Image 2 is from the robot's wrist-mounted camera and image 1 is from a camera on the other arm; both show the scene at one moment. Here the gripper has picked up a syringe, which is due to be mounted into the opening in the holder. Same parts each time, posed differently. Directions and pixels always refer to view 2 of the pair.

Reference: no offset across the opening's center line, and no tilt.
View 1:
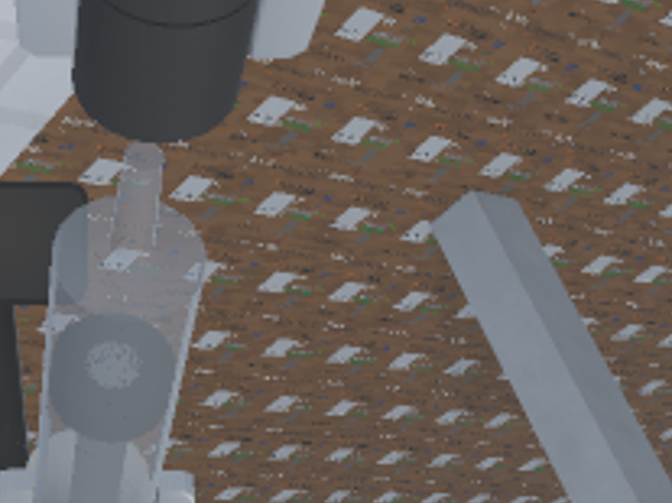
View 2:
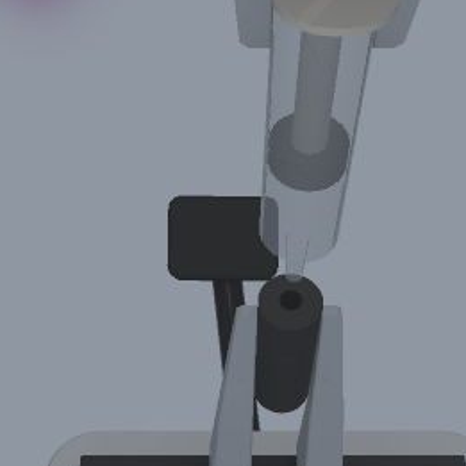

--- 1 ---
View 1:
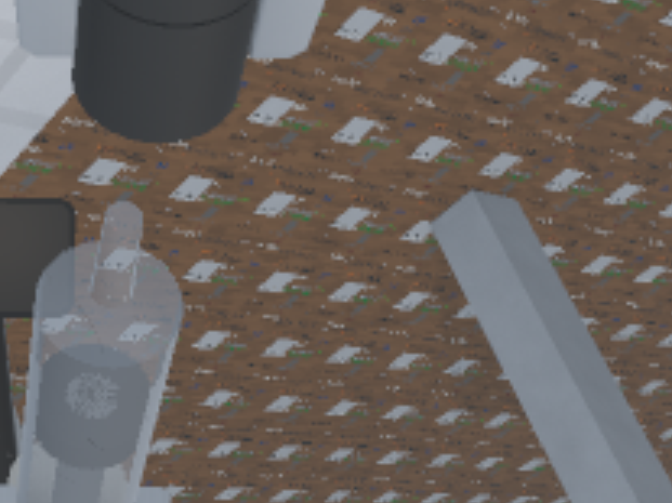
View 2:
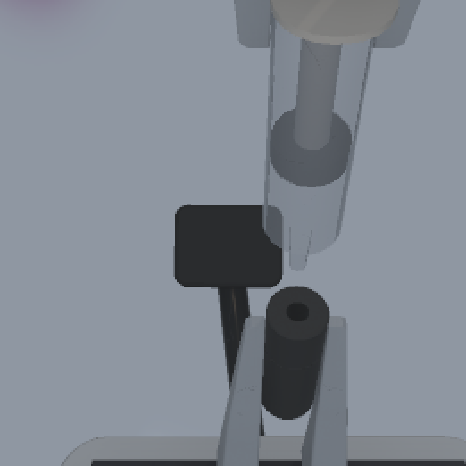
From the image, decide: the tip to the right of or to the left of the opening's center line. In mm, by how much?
left, 1.5 mm
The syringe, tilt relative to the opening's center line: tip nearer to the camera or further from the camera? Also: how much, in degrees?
further, 3°
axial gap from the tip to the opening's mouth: 20.2 mm
